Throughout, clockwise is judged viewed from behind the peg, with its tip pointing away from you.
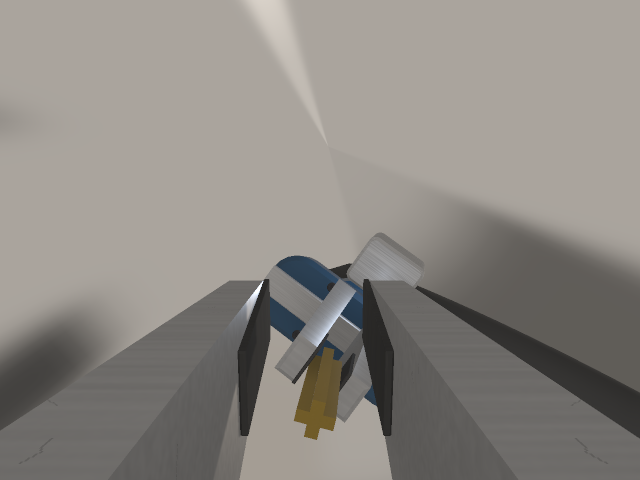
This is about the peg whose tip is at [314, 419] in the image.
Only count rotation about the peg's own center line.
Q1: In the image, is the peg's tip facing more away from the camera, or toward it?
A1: toward
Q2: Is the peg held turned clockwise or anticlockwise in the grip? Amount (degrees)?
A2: 22.1° clockwise
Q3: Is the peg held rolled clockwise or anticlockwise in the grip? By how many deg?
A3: 22.1° clockwise
